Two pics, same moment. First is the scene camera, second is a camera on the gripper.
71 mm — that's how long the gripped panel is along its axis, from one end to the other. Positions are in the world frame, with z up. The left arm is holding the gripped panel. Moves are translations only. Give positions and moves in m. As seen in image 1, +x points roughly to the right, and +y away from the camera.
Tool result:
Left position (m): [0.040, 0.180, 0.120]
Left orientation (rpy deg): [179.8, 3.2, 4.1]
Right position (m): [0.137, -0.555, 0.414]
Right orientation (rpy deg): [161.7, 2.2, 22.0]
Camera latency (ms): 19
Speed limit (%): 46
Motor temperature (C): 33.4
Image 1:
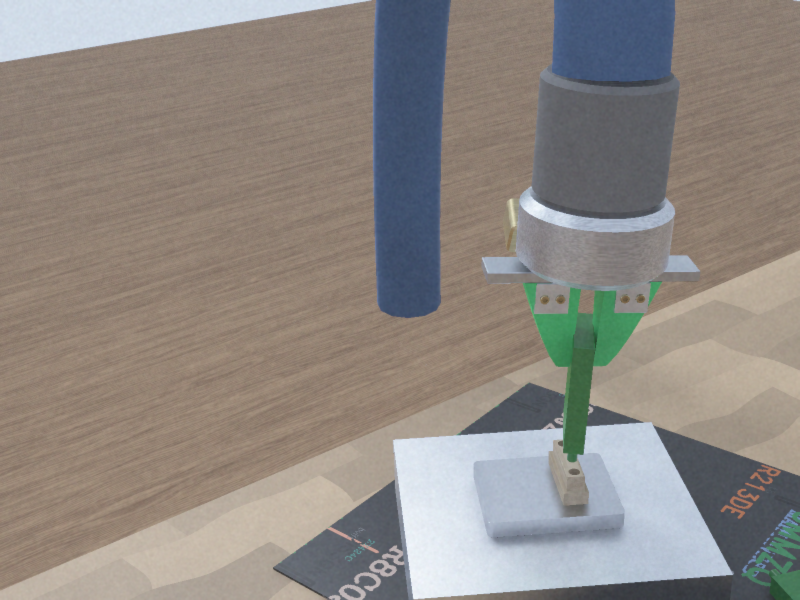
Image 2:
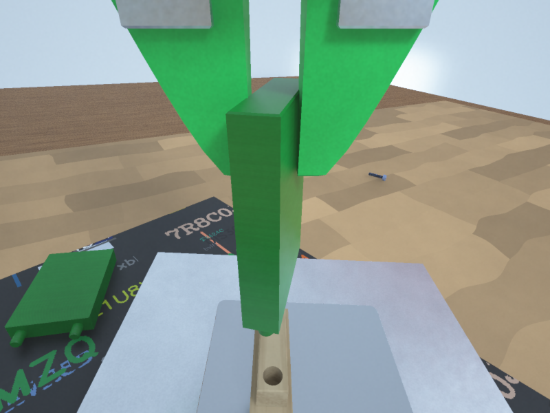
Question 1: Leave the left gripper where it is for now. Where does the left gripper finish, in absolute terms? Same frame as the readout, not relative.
[0.040, 0.180, 0.120]

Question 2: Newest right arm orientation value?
[161.7, 2.2, 22.0]

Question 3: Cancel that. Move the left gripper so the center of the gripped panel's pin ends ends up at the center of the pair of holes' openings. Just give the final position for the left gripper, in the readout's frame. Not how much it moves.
[0.040, 0.187, 0.108]
